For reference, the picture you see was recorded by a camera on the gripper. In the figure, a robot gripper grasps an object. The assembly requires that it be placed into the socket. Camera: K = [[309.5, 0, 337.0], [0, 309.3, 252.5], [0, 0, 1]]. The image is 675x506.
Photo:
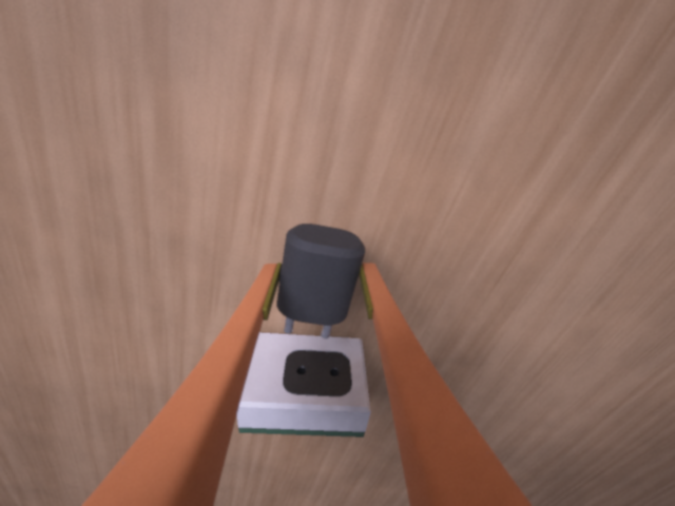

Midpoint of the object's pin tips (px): (306, 333)
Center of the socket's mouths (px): (318, 371)
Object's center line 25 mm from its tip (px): (315, 294)
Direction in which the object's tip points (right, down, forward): [-0.20, 0.87, 0.46]
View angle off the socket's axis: 38°
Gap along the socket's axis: 33.2 mm
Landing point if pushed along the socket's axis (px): (303, 376)
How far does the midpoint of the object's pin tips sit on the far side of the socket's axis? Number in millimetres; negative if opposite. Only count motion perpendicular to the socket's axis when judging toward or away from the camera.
-4.1
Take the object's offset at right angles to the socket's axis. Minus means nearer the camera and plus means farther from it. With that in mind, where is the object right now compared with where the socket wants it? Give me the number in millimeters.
-4.1 mm
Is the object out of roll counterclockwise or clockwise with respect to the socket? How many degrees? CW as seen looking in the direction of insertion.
0°
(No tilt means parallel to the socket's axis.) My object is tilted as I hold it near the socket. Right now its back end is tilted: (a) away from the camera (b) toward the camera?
a
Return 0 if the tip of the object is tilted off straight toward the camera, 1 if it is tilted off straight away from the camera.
0
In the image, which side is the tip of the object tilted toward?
Left
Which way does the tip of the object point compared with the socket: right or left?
Left
